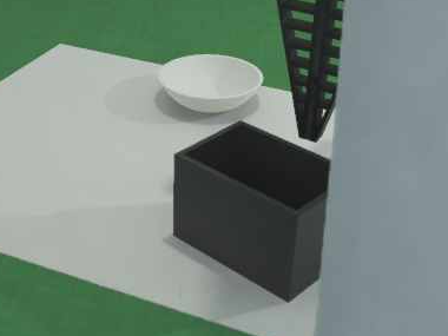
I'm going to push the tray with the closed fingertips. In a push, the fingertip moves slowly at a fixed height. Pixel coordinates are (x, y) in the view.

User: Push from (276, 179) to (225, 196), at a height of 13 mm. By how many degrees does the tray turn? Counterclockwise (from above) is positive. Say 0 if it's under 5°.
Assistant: 24
